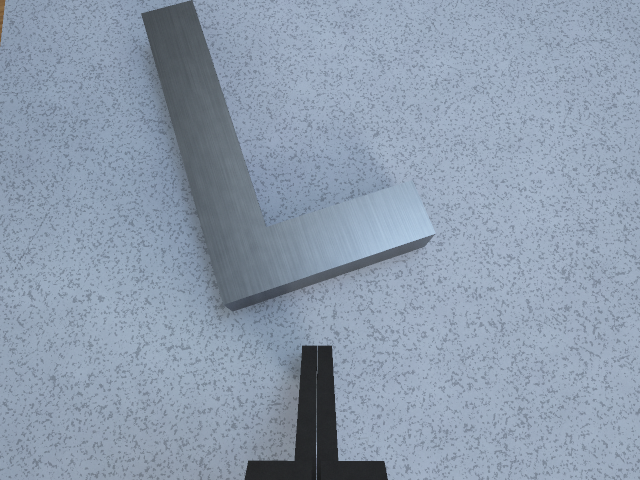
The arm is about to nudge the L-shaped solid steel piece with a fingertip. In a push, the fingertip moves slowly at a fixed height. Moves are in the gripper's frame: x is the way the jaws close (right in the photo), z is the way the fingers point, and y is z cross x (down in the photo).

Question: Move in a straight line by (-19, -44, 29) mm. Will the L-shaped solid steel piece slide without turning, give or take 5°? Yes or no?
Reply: Yes
